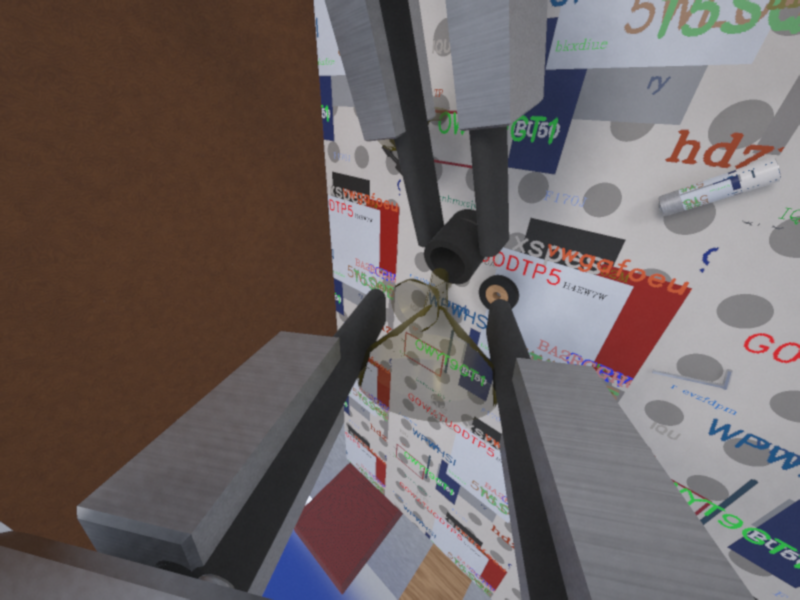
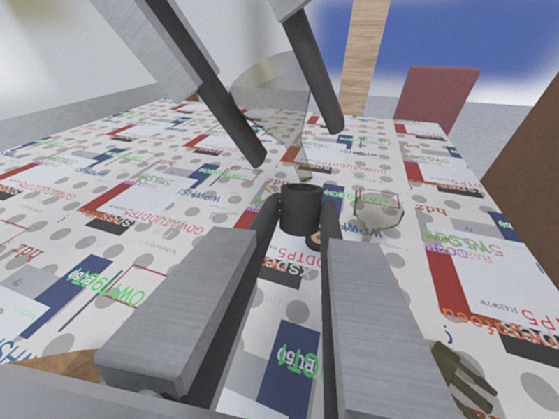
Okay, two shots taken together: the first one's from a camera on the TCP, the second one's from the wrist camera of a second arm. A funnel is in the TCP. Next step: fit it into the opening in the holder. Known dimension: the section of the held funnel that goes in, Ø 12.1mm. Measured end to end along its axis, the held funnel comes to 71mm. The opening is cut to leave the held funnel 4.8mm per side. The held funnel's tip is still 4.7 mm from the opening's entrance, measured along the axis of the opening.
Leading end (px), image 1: [439, 274]
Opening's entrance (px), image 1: [447, 263]
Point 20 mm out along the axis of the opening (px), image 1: [428, 287]
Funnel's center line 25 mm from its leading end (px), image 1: [435, 308]
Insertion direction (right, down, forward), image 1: [0.56, -0.67, 0.48]
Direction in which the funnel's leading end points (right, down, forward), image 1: [0.17, -0.74, 0.66]
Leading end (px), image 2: [306, 179]
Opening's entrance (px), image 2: [301, 187]
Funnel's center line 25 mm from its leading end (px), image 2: [294, 146]
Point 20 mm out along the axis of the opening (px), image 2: [303, 158]
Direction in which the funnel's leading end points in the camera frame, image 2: [0.38, 0.90, 0.21]
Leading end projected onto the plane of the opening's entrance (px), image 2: [306, 186]
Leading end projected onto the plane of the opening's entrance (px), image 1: [444, 269]
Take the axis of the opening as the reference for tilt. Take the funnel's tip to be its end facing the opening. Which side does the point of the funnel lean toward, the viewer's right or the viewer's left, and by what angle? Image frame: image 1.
The viewer's left, 21°
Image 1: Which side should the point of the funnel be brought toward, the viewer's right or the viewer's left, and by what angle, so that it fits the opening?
The viewer's right, 21°
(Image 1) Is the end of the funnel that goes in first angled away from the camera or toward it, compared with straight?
away
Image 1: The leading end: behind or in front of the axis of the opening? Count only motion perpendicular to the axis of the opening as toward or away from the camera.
Behind
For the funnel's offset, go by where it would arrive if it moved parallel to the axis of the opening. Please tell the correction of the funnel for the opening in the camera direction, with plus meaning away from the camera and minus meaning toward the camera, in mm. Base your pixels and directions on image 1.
-6 mm
